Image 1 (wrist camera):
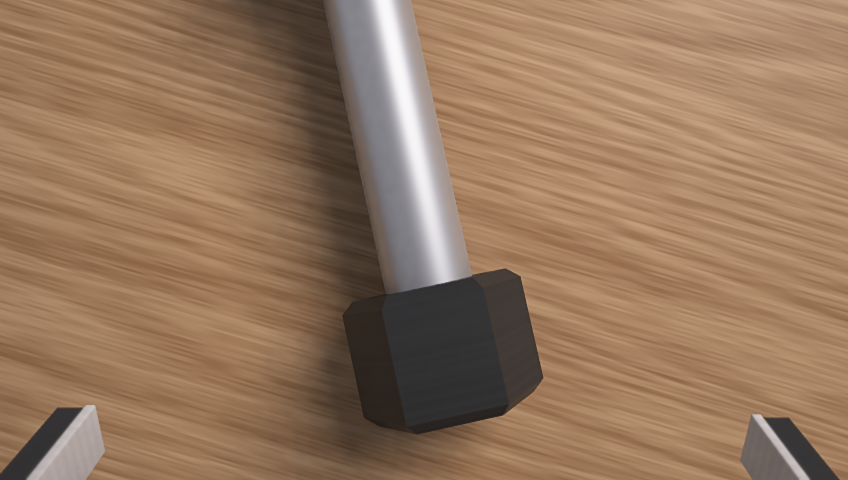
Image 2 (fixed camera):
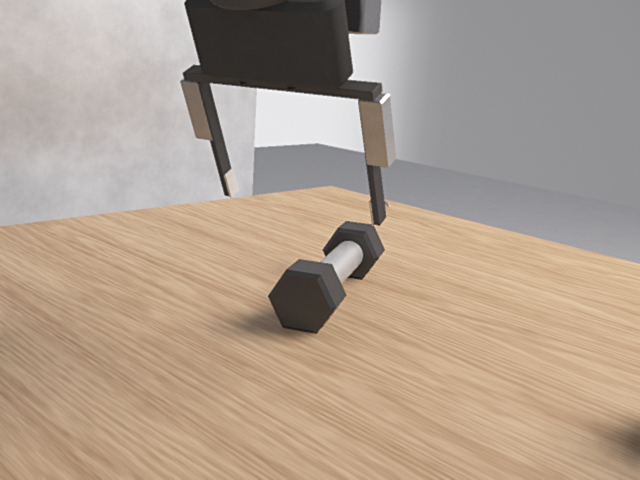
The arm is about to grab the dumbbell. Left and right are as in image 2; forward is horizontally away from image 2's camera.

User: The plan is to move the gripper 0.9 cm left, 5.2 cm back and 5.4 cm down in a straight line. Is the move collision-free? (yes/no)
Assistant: yes
